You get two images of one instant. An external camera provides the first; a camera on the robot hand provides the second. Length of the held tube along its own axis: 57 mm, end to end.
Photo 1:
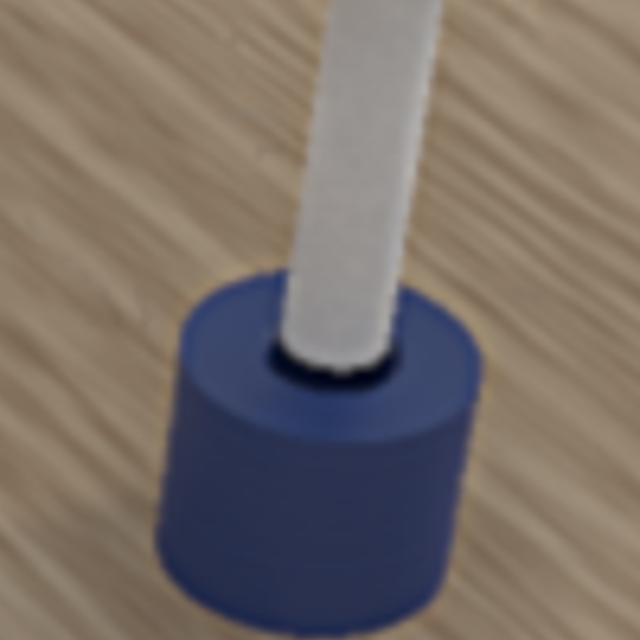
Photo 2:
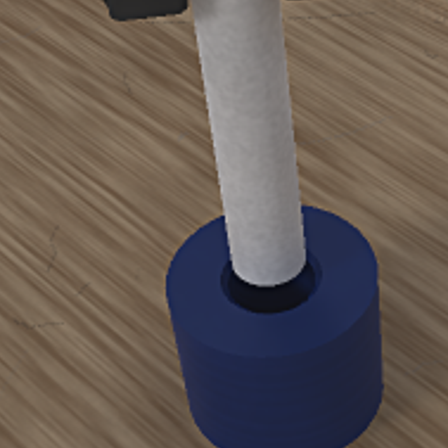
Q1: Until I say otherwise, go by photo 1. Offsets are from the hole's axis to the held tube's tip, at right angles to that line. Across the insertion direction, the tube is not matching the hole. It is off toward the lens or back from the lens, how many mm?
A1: Toward the lens, 0.8 mm.

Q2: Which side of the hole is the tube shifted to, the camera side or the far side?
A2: The camera side, 0.8 mm.
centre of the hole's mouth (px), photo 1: x=331, y=352
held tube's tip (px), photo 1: x=334, y=337
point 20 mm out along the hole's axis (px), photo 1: x=363, y=141
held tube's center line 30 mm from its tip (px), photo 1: x=384, y=10
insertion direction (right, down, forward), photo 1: [0.00, 0.75, 0.67]
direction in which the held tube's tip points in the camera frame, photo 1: [0.00, 0.75, 0.66]
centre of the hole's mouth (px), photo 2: x=271, y=276
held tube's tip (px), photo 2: x=268, y=258
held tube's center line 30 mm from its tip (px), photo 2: x=241, y=46
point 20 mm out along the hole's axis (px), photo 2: x=254, y=143
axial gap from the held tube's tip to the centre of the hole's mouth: 2.1 mm
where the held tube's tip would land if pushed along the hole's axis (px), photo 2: x=270, y=271
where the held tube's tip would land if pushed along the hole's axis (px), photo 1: x=331, y=358
